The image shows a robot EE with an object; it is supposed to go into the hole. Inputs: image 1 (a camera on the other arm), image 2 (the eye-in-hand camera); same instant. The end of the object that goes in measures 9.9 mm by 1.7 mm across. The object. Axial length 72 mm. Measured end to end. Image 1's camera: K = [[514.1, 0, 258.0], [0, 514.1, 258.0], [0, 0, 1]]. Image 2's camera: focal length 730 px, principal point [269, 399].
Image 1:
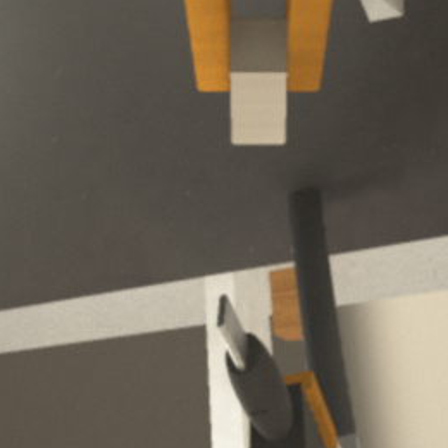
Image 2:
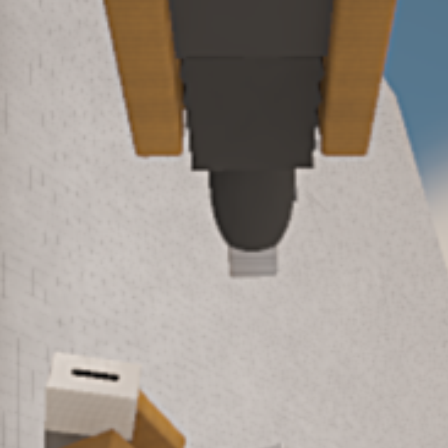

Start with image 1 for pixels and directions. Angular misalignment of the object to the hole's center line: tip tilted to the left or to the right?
Left
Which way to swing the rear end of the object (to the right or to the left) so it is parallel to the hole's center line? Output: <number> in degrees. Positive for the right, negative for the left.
-18.2
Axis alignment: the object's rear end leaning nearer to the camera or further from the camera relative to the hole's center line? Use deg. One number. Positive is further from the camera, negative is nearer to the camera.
12.5
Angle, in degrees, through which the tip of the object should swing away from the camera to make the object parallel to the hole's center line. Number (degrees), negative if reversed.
12.5
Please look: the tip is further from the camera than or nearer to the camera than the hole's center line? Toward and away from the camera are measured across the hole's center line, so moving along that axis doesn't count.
Nearer
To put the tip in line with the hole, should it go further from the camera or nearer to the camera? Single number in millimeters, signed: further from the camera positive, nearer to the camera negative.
28.9
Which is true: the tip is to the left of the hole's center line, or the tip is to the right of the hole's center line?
Left
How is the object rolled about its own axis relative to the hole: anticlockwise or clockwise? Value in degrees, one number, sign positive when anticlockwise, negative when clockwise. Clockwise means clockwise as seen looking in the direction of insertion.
2.5
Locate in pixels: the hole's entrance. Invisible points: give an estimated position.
[258, 134]
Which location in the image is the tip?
[221, 309]
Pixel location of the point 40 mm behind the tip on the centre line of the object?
[278, 424]
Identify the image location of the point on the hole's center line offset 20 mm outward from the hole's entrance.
[258, 218]
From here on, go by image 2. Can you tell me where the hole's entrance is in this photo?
[95, 374]
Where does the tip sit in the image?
[253, 274]
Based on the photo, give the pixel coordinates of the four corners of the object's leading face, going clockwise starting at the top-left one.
[230, 271], [275, 270], [275, 276], [230, 277]
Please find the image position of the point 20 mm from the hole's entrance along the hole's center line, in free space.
[101, 306]
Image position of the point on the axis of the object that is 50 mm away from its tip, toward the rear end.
[251, 73]
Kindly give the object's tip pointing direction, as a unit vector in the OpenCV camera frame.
[-0.01, 0.42, 0.91]
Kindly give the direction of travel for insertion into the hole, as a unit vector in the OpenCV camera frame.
[-0.23, 0.66, 0.71]
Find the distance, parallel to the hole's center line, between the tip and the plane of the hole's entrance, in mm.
28.7 mm
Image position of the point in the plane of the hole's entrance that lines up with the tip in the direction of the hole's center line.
[226, 370]
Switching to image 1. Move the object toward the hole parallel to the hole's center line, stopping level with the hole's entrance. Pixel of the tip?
[216, 167]
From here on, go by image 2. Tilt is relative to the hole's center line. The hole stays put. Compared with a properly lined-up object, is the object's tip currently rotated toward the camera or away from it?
The tip is rotated 18.9° away from the camera.
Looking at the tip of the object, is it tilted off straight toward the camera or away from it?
Away
